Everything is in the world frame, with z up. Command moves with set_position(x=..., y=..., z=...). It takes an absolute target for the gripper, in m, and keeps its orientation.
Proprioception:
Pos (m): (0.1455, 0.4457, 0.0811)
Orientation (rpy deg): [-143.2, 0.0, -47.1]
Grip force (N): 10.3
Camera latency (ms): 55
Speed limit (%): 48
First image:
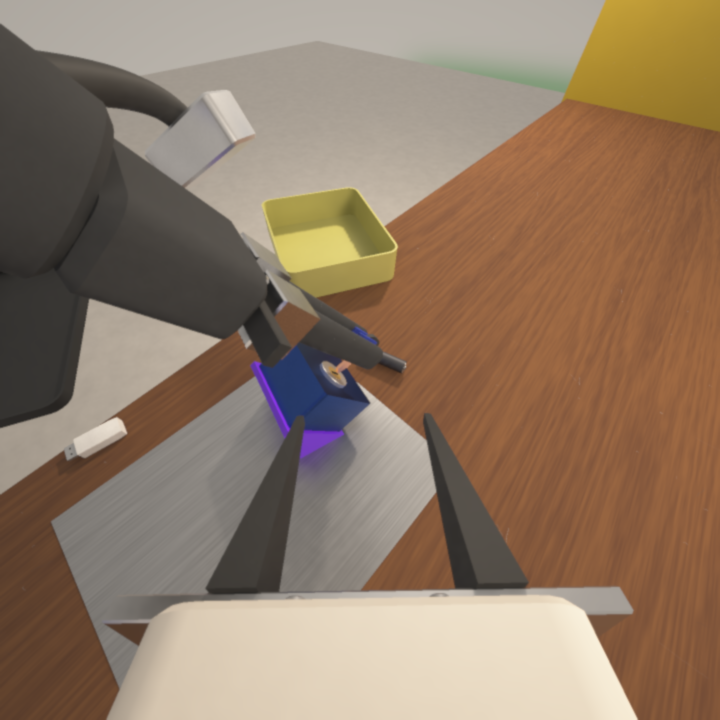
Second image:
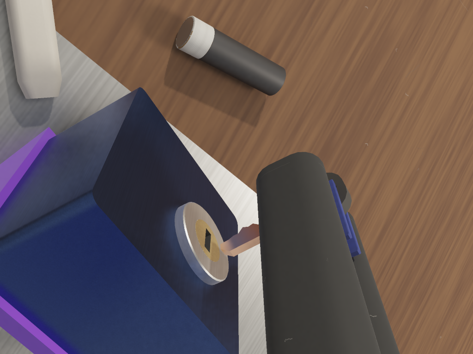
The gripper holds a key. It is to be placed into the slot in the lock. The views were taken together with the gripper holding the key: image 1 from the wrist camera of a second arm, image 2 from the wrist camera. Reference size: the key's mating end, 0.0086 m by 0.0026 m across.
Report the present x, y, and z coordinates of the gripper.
(0.1455, 0.4457, 0.0811)
